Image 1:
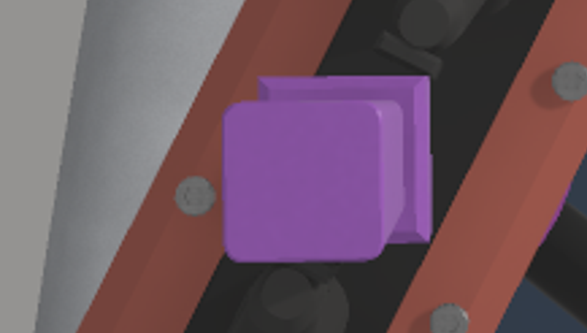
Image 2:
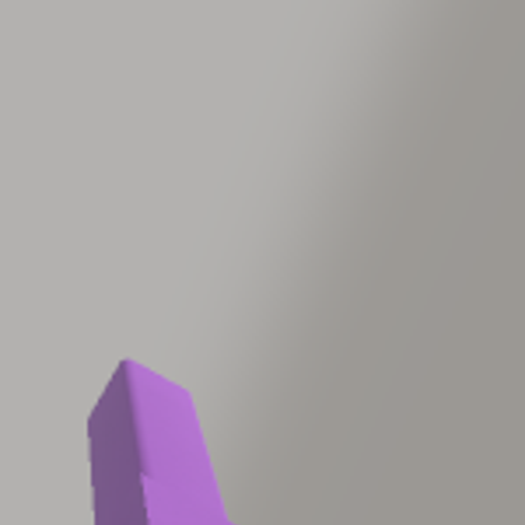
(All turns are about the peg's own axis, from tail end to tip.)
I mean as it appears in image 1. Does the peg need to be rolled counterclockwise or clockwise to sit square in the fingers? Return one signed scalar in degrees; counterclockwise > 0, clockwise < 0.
-28
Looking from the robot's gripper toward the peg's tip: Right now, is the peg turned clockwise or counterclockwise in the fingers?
Clockwise
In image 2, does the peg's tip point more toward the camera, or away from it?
Away
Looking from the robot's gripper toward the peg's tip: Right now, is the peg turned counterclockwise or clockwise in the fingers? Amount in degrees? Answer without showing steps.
Clockwise, 28 degrees
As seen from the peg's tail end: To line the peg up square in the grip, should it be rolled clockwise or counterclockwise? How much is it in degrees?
Counterclockwise, 28 degrees
